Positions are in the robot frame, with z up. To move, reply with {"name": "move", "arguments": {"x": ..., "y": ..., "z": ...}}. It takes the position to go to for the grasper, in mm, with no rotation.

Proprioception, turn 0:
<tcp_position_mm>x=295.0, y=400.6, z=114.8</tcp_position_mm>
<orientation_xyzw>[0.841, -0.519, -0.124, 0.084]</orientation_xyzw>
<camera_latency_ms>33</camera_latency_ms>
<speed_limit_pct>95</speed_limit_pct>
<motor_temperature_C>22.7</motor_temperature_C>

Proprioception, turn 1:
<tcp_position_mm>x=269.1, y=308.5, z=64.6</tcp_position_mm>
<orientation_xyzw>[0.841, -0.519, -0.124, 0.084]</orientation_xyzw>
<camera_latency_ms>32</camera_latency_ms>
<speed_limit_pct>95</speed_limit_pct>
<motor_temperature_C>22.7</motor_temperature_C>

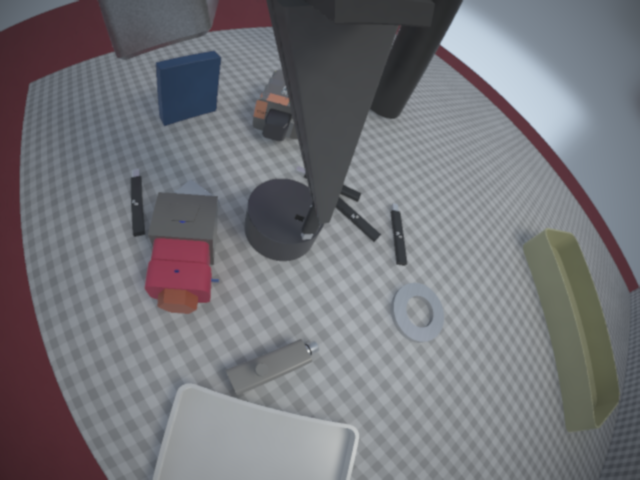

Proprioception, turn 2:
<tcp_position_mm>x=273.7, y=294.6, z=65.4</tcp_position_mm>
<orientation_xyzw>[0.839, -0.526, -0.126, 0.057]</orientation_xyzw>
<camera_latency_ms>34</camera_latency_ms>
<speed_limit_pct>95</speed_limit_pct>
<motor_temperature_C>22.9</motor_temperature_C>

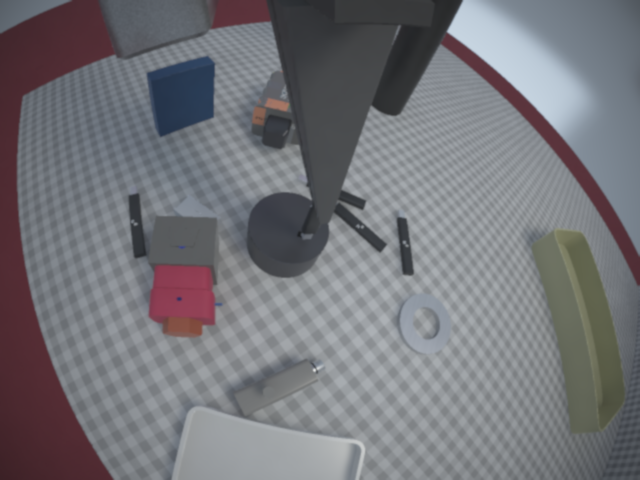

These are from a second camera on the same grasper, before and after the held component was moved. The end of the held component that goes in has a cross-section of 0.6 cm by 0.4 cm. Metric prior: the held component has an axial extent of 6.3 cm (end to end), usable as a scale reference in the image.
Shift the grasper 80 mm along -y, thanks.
{"name": "move", "arguments": {"x": 273.7, "y": 214.6, "z": 65.4}}
